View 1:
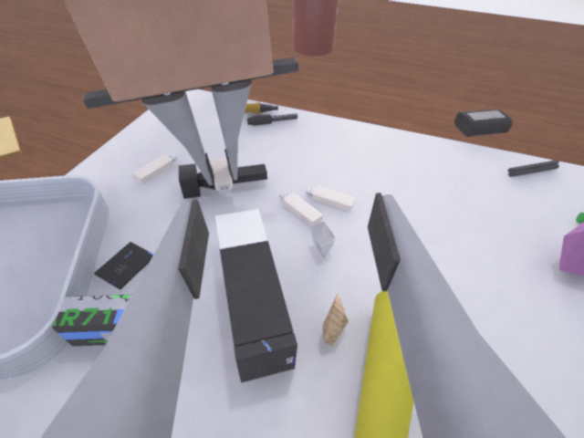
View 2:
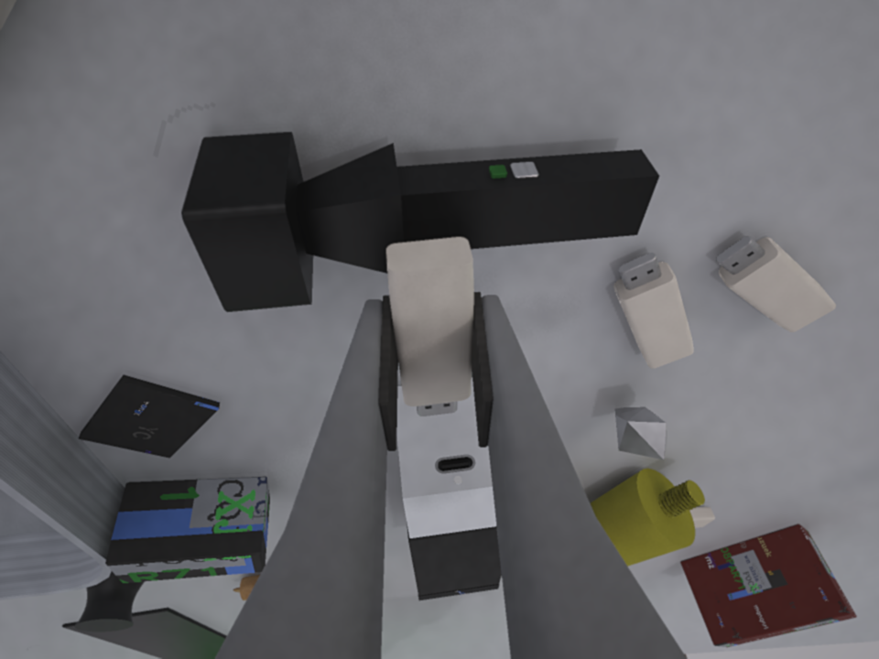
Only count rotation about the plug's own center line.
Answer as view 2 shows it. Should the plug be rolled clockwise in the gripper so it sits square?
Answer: Yes
